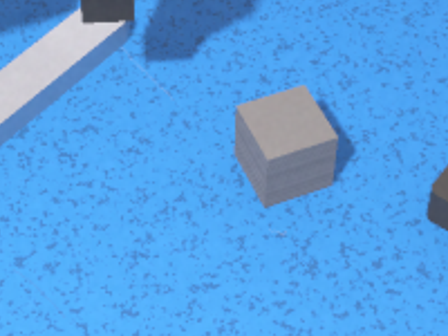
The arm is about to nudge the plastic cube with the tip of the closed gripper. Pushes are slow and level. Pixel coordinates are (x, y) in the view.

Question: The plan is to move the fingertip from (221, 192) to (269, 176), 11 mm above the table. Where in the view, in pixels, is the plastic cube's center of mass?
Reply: (284, 146)

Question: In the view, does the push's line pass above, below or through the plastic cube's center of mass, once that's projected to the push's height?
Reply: Below it

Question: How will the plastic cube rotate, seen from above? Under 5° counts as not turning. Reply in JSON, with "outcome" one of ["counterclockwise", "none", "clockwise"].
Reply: {"outcome": "counterclockwise"}
